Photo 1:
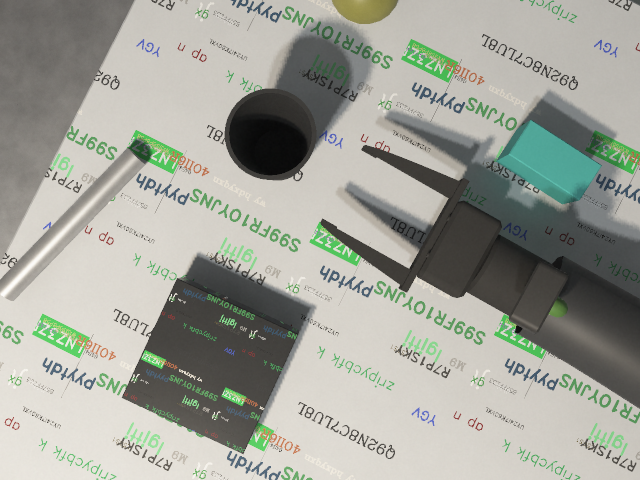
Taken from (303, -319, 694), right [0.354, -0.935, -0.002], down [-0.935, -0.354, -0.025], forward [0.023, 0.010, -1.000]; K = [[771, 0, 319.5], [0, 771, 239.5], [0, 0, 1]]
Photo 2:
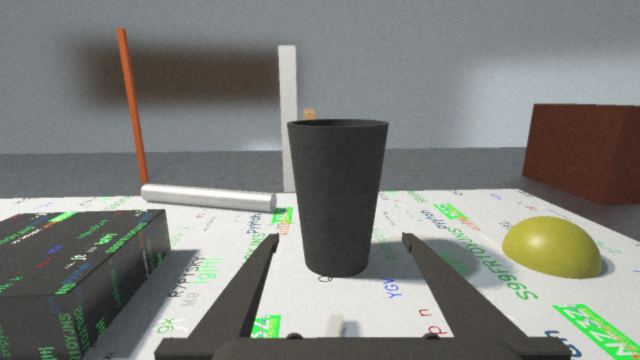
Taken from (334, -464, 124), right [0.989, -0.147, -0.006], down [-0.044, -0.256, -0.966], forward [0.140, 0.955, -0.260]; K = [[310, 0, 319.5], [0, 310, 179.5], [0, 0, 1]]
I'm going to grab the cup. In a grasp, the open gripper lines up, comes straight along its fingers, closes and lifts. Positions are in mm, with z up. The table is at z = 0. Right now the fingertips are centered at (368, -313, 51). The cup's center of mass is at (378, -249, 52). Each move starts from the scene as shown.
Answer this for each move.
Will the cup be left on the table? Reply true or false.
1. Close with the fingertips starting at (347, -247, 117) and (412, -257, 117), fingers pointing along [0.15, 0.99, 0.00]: true
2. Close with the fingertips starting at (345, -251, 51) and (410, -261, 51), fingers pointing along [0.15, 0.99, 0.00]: false
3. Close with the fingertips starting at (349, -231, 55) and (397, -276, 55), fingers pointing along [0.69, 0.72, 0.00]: false
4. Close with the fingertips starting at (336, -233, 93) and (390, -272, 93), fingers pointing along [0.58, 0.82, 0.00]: true
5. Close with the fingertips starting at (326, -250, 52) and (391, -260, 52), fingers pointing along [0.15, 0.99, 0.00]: true
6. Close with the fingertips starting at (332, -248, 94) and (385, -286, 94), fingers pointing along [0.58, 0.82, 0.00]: true
